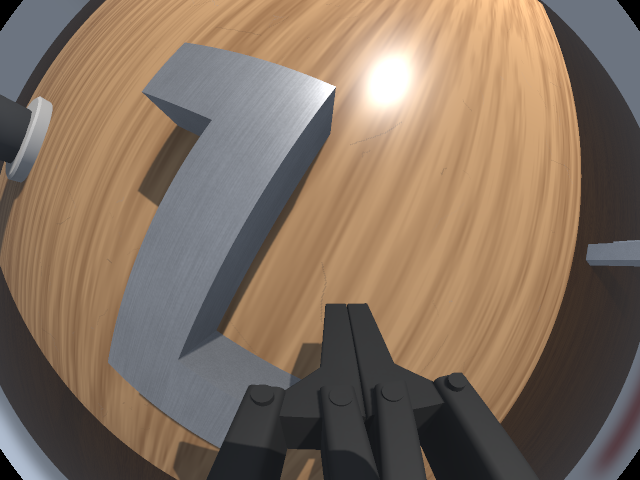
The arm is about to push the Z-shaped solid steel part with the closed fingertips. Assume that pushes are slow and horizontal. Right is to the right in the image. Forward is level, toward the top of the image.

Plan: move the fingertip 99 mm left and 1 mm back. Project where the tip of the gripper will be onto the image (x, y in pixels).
[118, 307]

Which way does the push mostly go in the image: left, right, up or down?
left

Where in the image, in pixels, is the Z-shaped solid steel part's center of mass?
[207, 242]

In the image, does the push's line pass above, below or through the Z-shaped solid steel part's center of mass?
Below it

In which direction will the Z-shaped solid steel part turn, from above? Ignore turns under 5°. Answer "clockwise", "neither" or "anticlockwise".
clockwise

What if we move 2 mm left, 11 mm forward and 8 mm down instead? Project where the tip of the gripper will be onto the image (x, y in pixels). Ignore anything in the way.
[337, 290]
